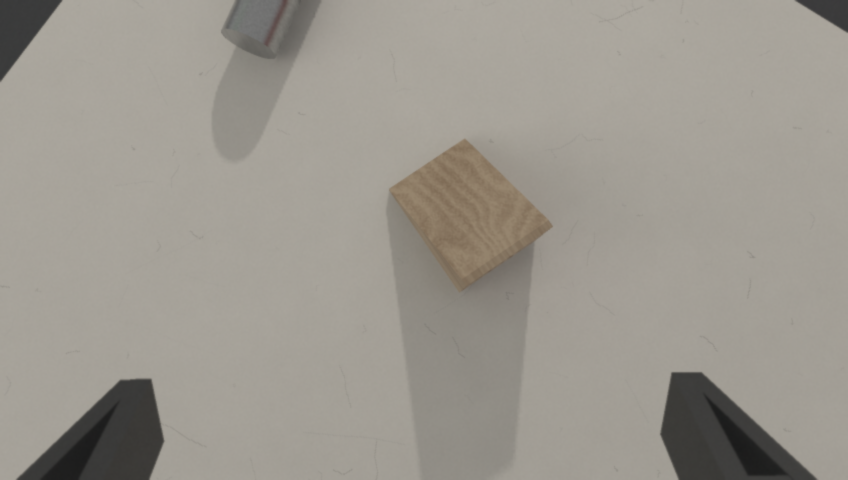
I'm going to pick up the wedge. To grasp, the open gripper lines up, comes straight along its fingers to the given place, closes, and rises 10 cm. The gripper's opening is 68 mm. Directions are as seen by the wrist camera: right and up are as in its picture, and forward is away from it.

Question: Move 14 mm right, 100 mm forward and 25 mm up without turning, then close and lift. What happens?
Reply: It's held firmly, and lifts cleanly.

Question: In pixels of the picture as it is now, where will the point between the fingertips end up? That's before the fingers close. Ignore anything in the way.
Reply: [471, 230]
